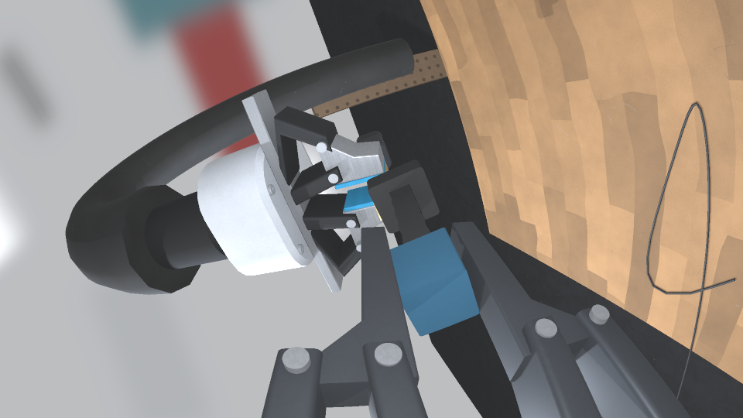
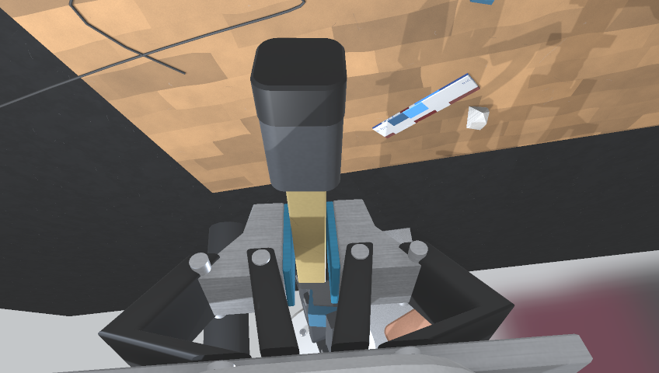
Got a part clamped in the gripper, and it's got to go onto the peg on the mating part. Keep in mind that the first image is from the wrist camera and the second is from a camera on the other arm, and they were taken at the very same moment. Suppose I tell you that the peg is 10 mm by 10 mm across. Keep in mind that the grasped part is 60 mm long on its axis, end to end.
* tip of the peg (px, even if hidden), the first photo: [388, 208]
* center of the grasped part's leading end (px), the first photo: [401, 192]
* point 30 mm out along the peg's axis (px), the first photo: [400, 253]
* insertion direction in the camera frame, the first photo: [-0.08, -0.48, 0.88]
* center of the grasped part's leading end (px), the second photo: [326, 255]
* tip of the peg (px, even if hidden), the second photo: [312, 271]
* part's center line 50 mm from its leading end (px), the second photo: [326, 304]
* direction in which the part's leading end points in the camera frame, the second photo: [0.01, -0.64, -0.77]
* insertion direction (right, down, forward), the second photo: [0.01, -0.63, -0.78]
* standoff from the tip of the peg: 1 mm
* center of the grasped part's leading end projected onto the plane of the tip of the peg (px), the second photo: [326, 254]
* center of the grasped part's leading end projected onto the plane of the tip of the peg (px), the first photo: [401, 191]
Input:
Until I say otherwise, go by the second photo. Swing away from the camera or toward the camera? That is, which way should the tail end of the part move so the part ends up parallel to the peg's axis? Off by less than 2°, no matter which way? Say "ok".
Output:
ok
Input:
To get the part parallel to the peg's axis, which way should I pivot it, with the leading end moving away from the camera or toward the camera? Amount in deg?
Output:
toward, 0.5°
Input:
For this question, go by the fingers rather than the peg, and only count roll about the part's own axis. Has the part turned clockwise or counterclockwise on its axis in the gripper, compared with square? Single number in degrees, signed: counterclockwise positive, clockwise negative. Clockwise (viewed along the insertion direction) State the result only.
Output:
23.9
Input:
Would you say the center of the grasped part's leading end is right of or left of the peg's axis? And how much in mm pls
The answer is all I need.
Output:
right, 6 mm
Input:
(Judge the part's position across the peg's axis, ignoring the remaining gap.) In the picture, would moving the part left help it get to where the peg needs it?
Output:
Yes
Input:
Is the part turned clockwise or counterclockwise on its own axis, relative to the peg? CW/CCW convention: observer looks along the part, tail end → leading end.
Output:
counterclockwise
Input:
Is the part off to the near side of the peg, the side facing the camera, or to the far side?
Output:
far
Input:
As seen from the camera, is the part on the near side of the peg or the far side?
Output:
far
